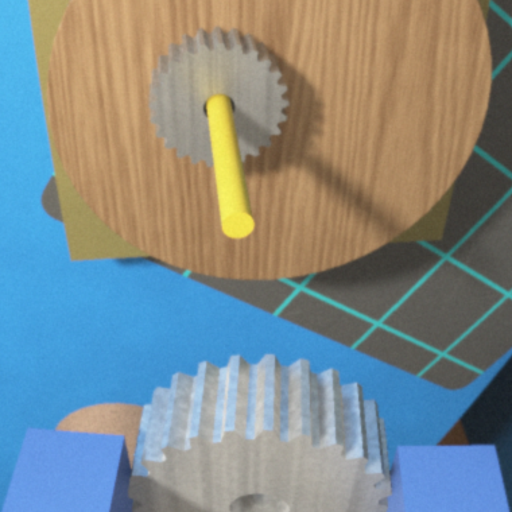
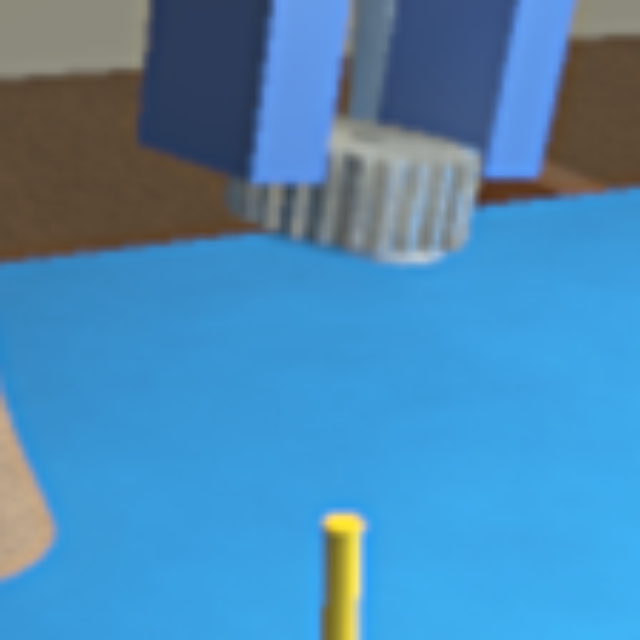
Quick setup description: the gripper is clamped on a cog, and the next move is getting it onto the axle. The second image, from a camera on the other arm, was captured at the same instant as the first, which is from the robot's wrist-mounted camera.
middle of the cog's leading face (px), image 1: [262, 438]
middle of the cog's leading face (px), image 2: [345, 222]
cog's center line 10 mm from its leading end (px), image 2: [356, 151]
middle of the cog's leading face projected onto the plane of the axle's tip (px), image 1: [232, 236]
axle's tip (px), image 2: [342, 522]
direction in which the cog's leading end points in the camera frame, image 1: [0.05, -0.63, 0.77]
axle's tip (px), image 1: [238, 225]
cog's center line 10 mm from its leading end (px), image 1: [259, 496]
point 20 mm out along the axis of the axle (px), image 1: [249, 295]
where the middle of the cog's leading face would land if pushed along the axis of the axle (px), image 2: [335, 514]
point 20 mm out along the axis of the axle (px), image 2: [347, 406]
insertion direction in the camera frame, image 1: [-0.10, -0.65, 0.75]
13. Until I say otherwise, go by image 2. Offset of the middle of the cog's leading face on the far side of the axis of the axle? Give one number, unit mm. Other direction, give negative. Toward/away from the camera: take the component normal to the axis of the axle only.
2.6
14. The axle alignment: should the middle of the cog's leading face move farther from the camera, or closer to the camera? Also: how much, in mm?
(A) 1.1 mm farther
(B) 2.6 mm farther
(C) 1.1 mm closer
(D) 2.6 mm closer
D
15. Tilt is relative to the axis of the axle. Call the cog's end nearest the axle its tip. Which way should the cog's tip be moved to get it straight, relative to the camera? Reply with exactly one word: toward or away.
away
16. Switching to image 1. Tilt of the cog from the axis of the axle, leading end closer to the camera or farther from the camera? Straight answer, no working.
farther
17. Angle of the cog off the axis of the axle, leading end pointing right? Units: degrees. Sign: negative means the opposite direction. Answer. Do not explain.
8
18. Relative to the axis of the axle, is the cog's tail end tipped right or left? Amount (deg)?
left, 8°
